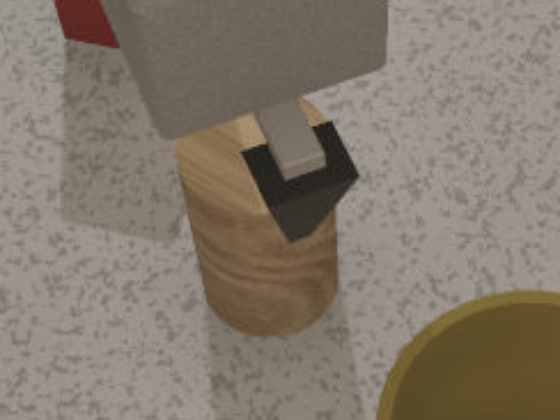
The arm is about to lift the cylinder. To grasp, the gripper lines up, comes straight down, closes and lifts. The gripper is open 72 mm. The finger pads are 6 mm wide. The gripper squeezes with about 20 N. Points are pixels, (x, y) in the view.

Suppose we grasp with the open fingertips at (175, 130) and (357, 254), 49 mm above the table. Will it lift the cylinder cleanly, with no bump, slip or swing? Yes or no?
Yes
